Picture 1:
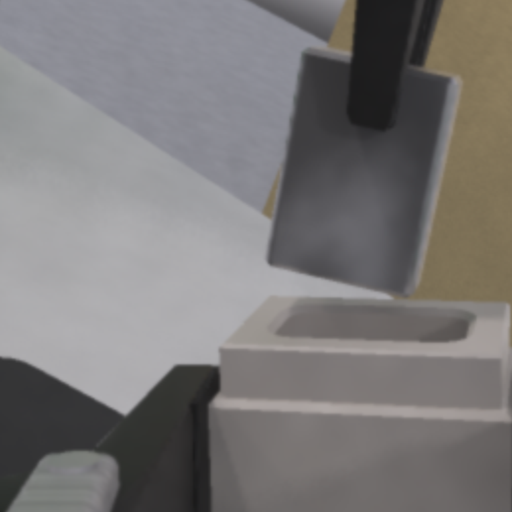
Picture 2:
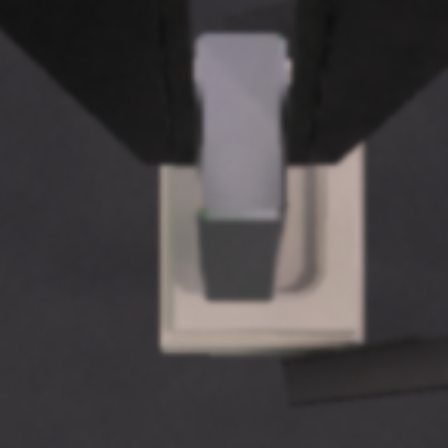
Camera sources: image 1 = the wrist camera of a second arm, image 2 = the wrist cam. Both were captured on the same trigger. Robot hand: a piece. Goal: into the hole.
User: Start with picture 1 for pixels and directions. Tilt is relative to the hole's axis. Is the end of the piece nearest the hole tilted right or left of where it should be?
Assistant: left
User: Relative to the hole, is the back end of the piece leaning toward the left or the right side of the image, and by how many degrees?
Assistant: Toward the right side, 12 degrees
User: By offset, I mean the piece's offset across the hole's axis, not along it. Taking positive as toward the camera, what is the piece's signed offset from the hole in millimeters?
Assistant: -4.1 mm
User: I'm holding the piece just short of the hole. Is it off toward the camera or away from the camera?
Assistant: It's off away from the camera.
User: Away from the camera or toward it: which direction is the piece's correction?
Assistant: Toward the camera.
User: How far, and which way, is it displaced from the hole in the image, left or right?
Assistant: 3.8 mm left
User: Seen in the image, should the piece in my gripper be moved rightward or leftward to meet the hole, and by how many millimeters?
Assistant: Rightward, 3.8 mm
